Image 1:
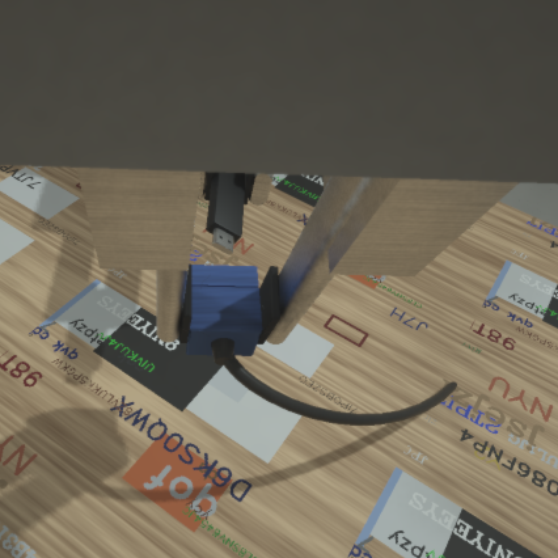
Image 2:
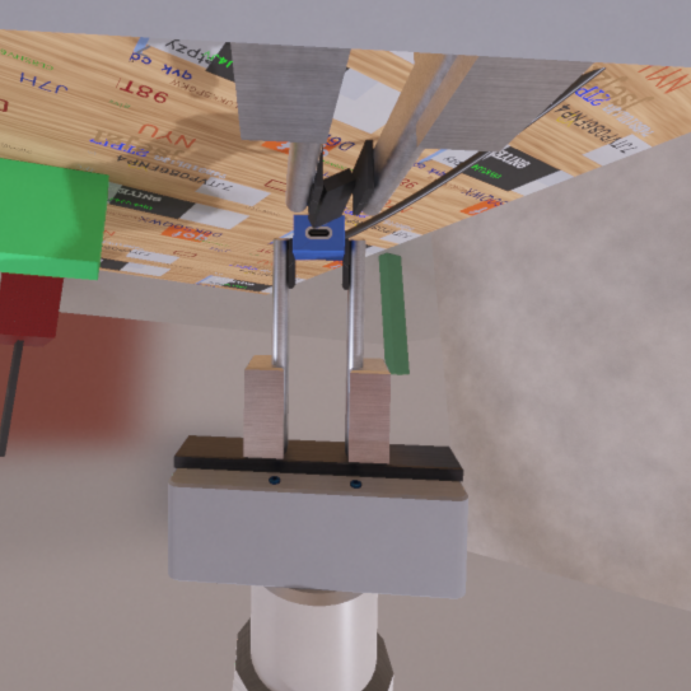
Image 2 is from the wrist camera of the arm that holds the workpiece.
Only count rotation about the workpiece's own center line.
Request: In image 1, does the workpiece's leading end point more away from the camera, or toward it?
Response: Toward
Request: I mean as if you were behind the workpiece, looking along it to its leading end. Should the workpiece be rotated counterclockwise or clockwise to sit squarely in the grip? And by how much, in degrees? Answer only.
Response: Clockwise, 28 degrees
